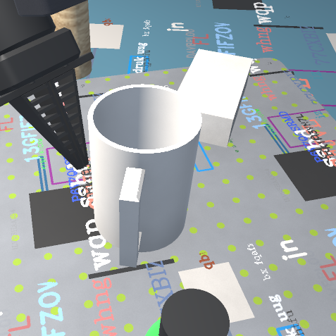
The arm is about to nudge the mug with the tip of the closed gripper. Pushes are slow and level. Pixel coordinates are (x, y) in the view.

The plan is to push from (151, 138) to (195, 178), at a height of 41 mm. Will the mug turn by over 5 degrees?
Yes.
